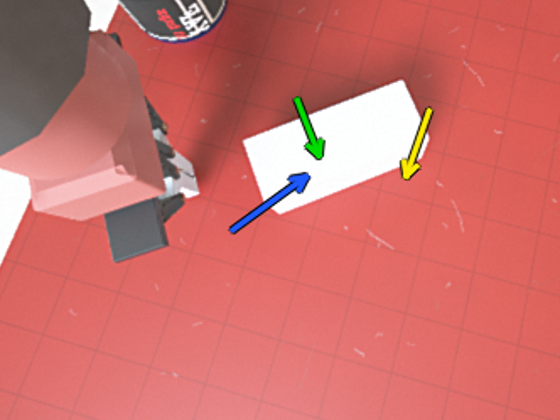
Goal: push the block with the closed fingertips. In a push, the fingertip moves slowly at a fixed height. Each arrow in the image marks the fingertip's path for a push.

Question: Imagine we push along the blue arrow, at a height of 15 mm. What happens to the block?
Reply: It slides along with almost no turn.
